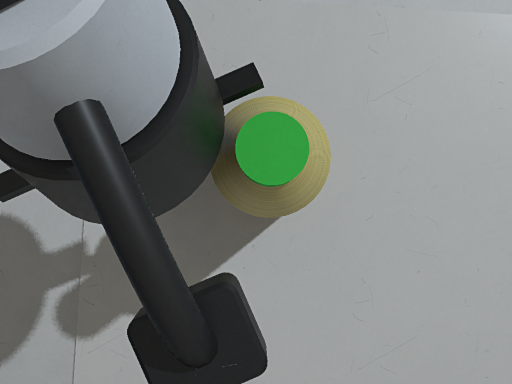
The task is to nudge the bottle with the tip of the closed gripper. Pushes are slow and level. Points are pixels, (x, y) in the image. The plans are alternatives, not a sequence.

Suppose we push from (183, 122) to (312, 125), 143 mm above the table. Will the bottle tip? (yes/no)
yes

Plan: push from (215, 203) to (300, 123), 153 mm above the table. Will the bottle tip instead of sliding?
Yes.
